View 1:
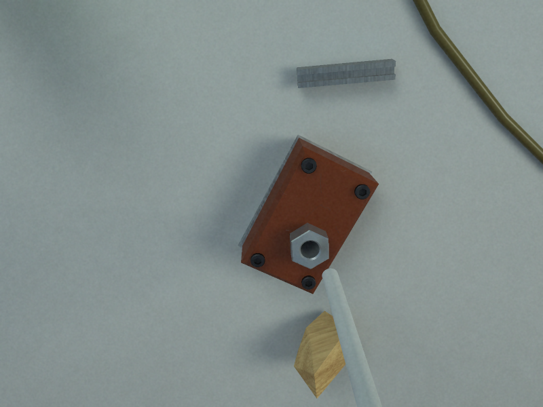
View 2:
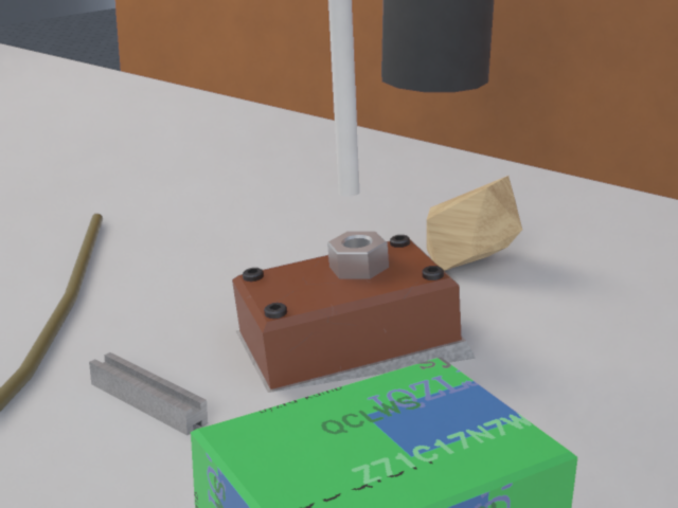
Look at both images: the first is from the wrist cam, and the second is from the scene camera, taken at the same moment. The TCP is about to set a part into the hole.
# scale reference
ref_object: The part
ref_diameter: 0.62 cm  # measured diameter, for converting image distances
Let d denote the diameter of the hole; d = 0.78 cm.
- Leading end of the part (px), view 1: (330, 275)
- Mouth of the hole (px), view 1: (310, 250)
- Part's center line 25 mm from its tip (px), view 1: (342, 315)
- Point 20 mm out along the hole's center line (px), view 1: (315, 273)
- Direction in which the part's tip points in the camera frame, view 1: [-0.04, -0.40, 0.92]
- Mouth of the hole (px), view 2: (356, 241)
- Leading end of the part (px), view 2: (349, 193)
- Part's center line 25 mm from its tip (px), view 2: (345, 108)
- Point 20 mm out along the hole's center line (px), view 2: (351, 176)
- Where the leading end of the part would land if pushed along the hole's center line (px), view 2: (352, 230)
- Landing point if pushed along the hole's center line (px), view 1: (325, 261)
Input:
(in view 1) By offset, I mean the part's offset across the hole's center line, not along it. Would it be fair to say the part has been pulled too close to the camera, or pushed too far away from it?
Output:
pushed
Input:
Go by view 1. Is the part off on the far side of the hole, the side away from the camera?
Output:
Yes
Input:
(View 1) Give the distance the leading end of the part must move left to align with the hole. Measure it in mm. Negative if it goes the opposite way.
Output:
4.9
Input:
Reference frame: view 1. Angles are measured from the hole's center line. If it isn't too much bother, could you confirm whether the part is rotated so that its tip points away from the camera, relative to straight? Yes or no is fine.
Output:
No
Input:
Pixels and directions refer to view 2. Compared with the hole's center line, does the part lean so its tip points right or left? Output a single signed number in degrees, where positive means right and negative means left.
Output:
-2
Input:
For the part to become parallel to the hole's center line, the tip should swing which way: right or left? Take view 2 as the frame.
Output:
Right
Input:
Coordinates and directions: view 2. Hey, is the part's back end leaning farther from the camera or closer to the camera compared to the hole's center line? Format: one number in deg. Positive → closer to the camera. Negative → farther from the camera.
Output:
-4
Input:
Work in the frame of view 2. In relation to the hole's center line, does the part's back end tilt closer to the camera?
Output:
No
